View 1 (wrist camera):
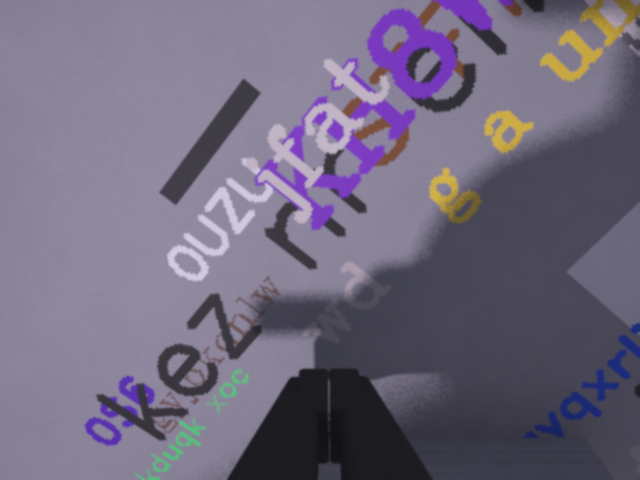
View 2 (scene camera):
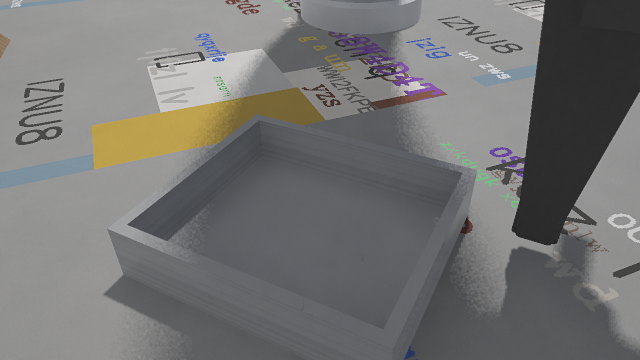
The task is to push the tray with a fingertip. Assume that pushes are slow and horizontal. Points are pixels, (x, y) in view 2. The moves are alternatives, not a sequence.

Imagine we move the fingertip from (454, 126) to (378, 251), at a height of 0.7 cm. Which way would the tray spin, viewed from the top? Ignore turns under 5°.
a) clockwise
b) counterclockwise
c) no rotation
a

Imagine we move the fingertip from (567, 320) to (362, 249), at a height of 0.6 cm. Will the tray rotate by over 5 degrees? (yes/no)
no

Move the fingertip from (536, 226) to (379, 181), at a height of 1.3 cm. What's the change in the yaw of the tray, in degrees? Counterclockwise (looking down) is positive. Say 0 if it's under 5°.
17
